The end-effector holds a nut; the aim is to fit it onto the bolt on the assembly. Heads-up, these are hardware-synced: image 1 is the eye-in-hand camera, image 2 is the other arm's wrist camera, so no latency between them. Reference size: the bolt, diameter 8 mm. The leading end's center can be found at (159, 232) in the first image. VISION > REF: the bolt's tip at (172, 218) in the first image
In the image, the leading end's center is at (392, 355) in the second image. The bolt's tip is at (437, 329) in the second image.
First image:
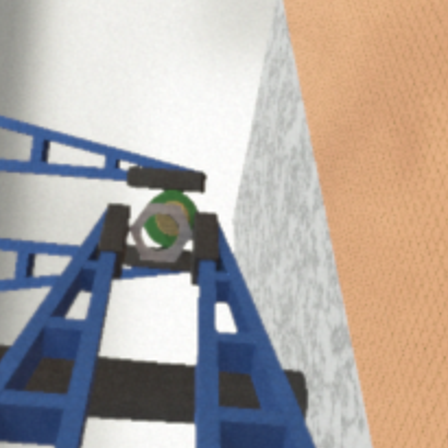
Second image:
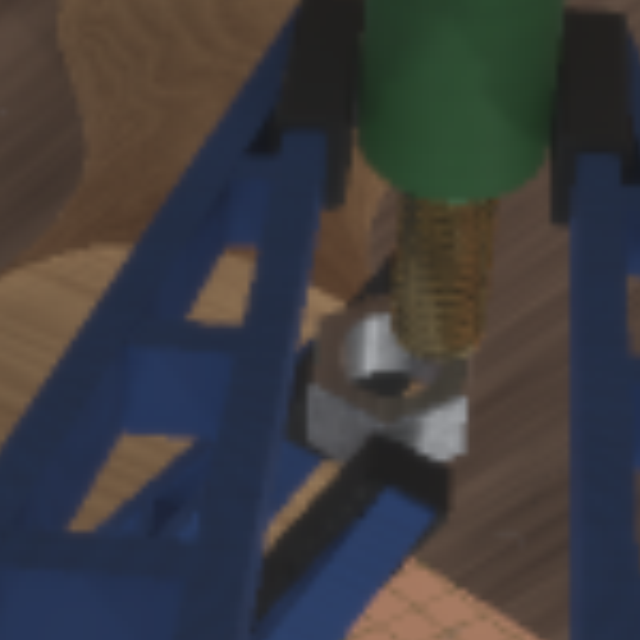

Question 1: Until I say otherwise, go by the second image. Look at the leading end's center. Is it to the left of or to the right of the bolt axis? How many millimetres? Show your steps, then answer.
Leading end at (392, 355), bolt at (437, 329)
Gap along the axis ≈ 0.5 mm
Pushed straight on, it lands at (392, 350)
Its miss has a component of 42.9 px to the left
Scale that way ≈ 12.23 px/mm
Offset = 42.9 / 12.23 = 3.5 mm
Answer: 3.5 mm left
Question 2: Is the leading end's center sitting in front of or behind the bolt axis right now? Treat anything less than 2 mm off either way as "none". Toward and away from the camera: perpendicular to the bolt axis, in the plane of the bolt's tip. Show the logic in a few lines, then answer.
Leading end at (392, 355), bolt at (437, 329)
Gap along the axis ≈ 0.5 mm
Pushed straight on, it lands at (392, 350)
Its miss has a component of 24.3 px toward the viewer
Scale that way ≈ 9.06 px/mm
Offset = 24.3 / 9.06 = 2.7 mm
Answer: In front
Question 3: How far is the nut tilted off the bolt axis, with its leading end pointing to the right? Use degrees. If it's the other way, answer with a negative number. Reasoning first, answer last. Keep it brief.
Leading end at (392, 355)
10 mm back along its center line: (386, 436)
If it were straight, that would be at (385, 441)
The difference has a component of 0.2 px to the right
At about 11.99 px/mm, that's 0.2 / 11.99 = 0.0 mm
Its rear end leans asin(0.0 / 10) = 0° that way
Answer: 0
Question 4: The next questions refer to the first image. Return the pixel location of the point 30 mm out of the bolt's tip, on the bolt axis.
(174, 216)
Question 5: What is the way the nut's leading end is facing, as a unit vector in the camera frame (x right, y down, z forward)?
[-0.13, 0.19, 0.97]
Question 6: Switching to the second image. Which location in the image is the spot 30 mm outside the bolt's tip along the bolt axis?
(416, 576)
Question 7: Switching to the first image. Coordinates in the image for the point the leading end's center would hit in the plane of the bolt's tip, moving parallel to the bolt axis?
(159, 232)
